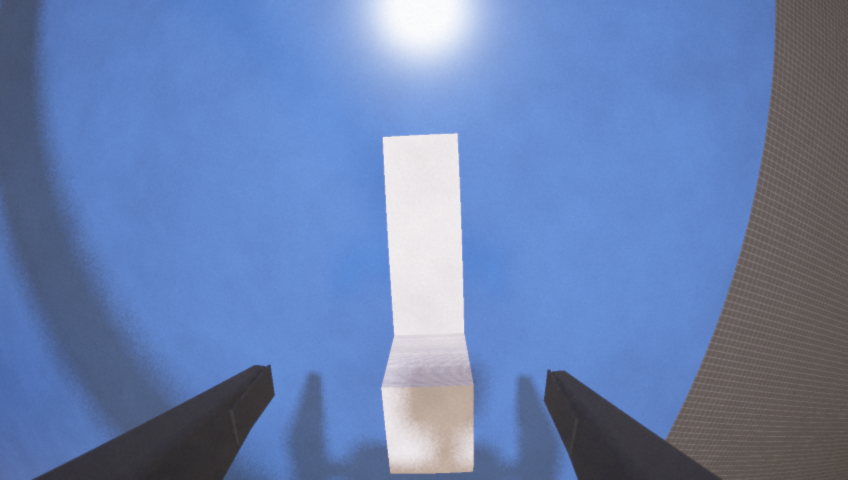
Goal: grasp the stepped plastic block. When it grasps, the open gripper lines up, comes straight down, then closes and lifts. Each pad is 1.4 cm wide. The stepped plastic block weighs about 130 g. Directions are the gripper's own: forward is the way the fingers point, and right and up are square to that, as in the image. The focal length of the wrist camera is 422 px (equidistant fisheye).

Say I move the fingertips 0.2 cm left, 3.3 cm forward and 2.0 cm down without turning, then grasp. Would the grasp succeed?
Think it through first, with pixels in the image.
Open fingertips: [296, 385] and [520, 390]
Their height above the table: 3.6 cm
Way in: clear.
The fingers overlap it by 3.1 cm from their tips.
Width at the pads: 3.6 cm
Once gripped, the pads press on it head-on.
Weight: about 130 g
Center of mass: [429, 353], 1.6 cm horizontally from the middle of where it's gripped
The pads can hold that.
Answer: Yes
